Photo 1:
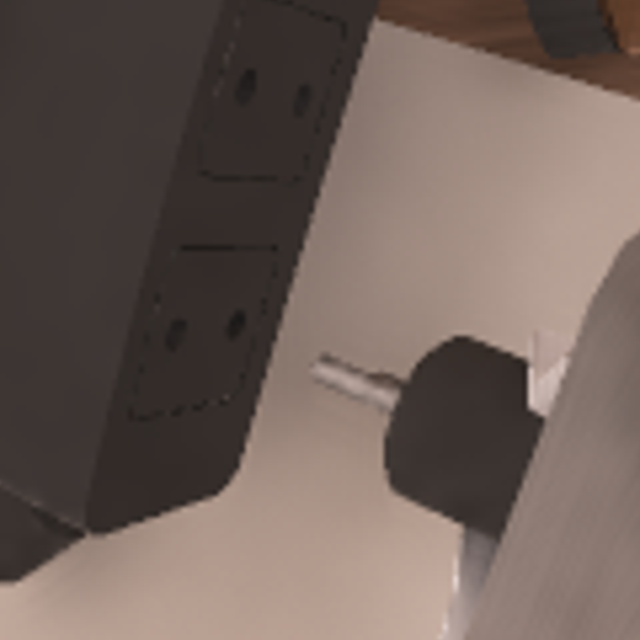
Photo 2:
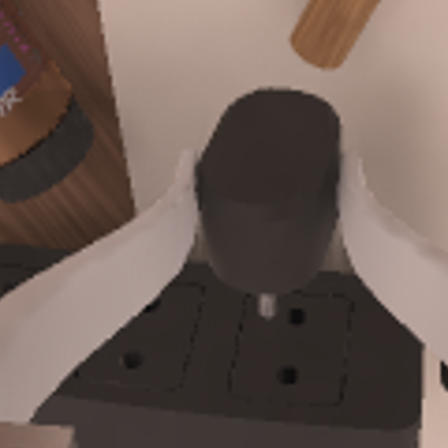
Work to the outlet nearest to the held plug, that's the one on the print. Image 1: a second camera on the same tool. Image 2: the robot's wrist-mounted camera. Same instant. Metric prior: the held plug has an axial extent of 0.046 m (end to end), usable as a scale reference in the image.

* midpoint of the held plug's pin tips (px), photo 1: [347, 374]
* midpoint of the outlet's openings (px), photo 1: [207, 329]
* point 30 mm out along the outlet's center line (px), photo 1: [367, 396]
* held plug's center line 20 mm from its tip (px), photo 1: [456, 422]
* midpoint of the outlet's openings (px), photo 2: [292, 345]
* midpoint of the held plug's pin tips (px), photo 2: [281, 277]
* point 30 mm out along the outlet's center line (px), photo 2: [289, 266]
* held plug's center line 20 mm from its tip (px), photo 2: [276, 225]
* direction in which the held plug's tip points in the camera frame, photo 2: [0.09, 0.72, 0.69]
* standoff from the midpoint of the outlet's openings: 25.7 mm
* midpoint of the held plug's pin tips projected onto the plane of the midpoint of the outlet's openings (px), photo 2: [284, 344]
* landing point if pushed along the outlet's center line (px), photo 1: [210, 318]
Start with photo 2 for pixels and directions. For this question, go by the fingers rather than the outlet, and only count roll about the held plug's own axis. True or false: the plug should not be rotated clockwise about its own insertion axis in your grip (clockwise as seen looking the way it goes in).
True
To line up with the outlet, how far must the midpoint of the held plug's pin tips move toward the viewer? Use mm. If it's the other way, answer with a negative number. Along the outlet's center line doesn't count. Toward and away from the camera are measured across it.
0.3
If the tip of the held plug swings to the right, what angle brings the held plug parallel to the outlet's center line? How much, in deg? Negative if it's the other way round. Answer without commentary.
-2
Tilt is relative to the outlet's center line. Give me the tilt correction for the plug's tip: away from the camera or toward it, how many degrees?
Toward the camera, 7°
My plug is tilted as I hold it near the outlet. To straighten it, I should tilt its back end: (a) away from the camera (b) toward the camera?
a
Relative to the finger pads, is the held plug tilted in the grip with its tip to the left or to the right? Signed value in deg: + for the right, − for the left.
5
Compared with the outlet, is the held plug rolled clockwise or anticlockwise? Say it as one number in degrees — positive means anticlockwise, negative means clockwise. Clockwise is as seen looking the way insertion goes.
-11
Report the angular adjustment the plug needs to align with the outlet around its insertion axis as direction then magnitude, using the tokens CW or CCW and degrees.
CCW 11
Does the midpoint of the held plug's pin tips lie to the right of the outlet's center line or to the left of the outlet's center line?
left
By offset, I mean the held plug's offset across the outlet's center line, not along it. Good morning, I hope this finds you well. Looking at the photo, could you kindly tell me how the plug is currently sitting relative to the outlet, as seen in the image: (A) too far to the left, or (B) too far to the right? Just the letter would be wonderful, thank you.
A
